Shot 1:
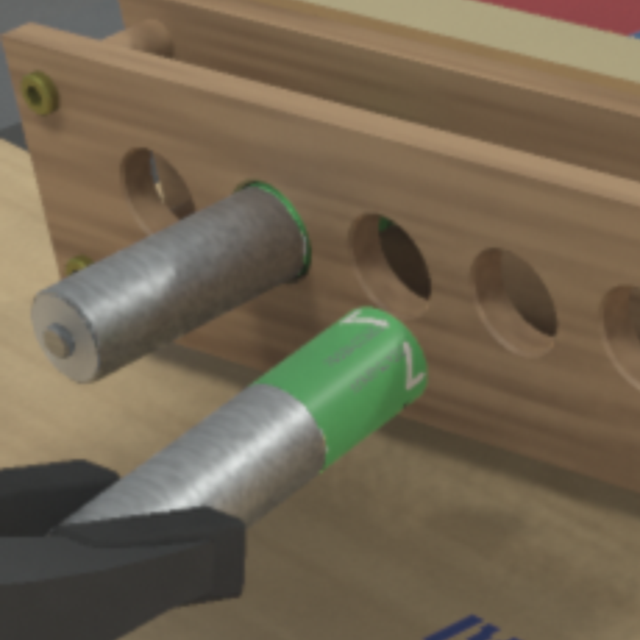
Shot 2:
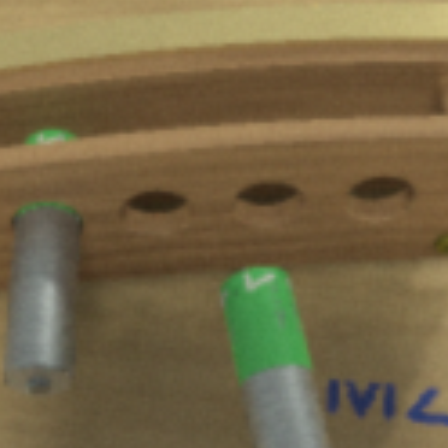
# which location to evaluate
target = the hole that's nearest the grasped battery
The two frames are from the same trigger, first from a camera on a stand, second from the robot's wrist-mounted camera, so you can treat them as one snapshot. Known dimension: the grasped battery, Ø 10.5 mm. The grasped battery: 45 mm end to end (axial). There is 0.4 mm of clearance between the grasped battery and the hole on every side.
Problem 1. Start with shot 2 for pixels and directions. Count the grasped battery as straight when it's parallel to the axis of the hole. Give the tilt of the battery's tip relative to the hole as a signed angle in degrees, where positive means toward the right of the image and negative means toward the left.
-8°
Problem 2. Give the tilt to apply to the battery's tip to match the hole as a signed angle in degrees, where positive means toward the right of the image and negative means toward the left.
+8°
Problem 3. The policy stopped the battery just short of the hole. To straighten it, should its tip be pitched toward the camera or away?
Its tip should be pitched away from the camera.
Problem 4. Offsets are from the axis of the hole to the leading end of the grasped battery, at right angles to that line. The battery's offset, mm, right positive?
-3.1 mm
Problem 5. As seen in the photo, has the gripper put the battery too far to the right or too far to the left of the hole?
It has put it too far to the left.
